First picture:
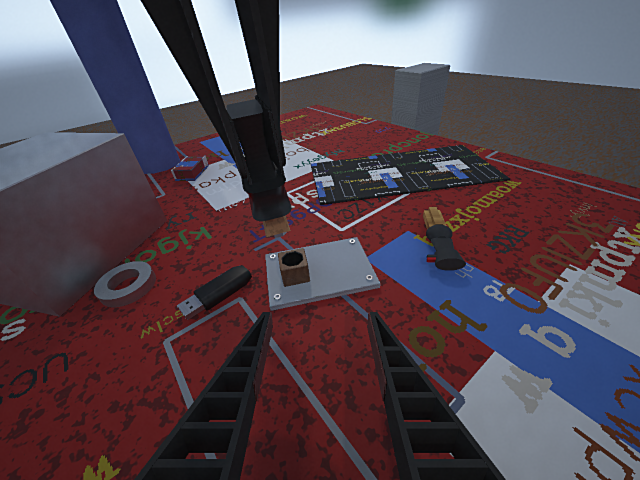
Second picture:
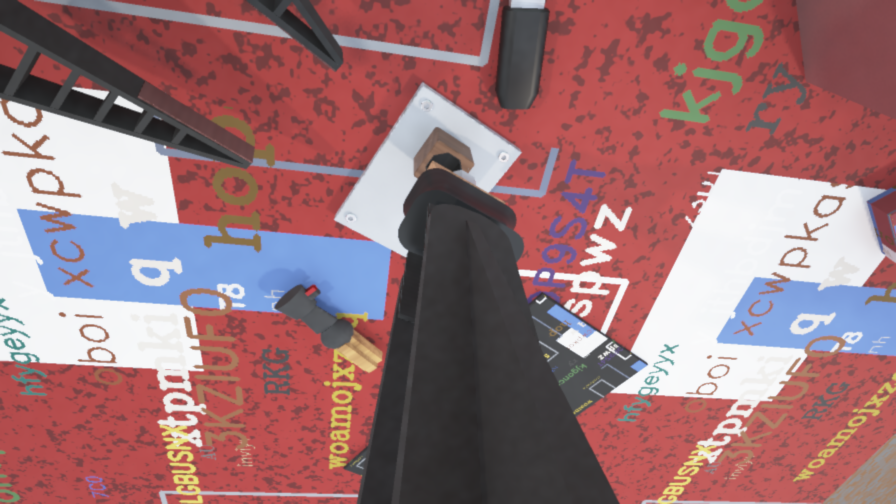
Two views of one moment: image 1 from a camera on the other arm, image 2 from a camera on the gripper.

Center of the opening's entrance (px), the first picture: (292, 258)
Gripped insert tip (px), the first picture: (277, 230)
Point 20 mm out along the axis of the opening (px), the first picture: (287, 234)
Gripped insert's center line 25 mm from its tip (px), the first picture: (268, 197)
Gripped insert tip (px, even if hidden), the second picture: (458, 187)
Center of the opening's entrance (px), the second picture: (444, 170)
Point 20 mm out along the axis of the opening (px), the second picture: (447, 193)
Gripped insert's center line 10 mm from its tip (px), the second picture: (459, 198)
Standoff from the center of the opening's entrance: 23.6 mm
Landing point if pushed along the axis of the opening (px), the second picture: (453, 159)
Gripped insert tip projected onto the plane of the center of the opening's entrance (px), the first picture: (283, 259)
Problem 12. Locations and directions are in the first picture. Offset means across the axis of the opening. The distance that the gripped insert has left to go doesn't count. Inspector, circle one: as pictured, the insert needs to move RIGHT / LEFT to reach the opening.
Right
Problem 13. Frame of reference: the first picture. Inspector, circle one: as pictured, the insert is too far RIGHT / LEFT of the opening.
Left
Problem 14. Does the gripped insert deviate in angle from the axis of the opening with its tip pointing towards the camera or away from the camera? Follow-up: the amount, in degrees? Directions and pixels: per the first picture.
Away, 6 deg
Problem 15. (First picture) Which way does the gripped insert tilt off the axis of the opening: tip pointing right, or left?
Right
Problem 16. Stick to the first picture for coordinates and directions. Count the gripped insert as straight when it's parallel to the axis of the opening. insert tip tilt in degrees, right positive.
2
